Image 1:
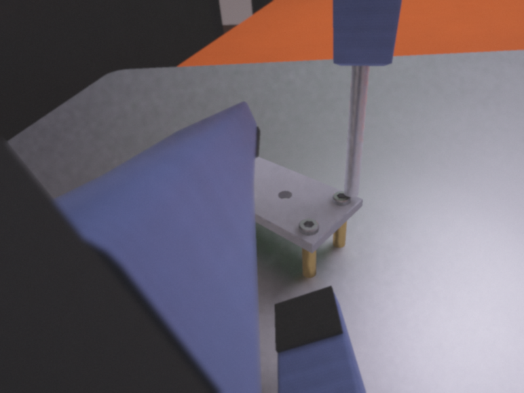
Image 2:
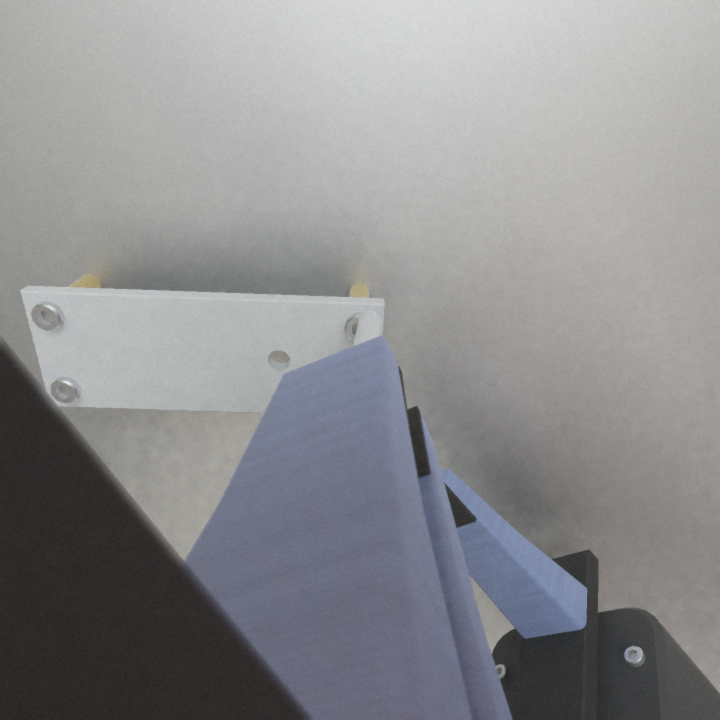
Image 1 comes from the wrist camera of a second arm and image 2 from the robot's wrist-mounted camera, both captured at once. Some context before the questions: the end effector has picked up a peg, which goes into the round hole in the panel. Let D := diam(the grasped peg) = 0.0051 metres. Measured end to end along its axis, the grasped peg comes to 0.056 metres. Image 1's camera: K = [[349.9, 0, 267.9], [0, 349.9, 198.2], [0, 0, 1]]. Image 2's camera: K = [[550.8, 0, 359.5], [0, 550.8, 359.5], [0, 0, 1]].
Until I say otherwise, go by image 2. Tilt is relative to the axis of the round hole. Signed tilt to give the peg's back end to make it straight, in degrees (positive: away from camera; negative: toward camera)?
+6°
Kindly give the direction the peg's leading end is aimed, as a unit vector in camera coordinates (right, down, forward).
[0.06, -0.36, 0.93]
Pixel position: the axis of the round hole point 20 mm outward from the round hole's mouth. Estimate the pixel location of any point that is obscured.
[266, 405]
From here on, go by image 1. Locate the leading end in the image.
[351, 193]
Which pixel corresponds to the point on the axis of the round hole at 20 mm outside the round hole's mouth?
[282, 147]
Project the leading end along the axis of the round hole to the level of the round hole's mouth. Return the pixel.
[350, 199]
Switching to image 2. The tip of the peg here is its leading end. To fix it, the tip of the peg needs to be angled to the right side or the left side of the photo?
It needs to be angled to the left side.
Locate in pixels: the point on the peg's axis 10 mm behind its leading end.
[368, 335]
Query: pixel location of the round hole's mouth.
[279, 360]
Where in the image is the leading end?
[370, 321]
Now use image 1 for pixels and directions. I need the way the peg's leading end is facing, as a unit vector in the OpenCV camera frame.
[0.05, 0.87, 0.50]
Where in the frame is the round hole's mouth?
[285, 194]
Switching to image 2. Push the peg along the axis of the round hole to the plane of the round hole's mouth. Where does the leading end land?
[369, 316]
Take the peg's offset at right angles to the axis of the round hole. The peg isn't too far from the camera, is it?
No, it isn't.
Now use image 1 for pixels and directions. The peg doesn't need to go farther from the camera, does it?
Yes, it does.
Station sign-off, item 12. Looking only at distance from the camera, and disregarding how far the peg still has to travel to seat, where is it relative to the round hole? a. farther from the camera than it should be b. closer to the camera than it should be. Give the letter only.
b
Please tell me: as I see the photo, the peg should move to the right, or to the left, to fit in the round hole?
To the left
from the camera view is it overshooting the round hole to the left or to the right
to the right
